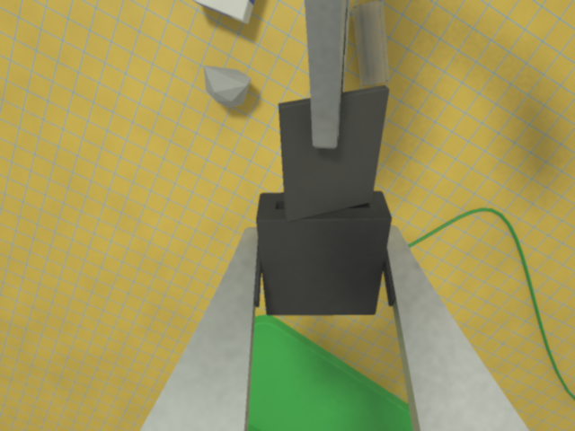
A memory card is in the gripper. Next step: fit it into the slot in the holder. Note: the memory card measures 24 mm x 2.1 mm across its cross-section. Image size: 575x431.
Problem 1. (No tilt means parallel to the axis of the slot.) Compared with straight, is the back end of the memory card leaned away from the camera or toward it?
Toward the camera
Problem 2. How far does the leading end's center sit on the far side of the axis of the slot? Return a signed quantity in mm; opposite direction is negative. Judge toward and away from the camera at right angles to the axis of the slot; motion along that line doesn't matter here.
-4
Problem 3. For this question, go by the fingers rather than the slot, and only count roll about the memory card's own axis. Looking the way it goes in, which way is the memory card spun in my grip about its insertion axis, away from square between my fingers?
Counterclockwise
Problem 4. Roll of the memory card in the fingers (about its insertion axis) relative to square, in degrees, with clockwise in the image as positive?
-26.9°
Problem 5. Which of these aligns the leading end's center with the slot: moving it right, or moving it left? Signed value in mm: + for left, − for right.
2
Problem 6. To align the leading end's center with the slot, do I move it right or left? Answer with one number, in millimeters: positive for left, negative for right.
2
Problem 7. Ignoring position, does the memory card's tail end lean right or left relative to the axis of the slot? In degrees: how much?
right, 0.3°
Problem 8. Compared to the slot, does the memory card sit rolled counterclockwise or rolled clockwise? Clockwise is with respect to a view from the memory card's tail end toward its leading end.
counterclockwise
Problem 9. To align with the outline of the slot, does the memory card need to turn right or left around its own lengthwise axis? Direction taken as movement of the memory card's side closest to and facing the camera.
left
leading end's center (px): (329, 209)
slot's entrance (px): (322, 204)
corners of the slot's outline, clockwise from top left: (276, 201), (367, 199), (370, 207), (275, 209)
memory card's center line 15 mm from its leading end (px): (331, 163)
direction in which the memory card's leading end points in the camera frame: [0.04, 0.73, 0.68]
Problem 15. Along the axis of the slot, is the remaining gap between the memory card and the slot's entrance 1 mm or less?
yes
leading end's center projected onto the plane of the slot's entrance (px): (329, 212)
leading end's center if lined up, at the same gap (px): (322, 201)
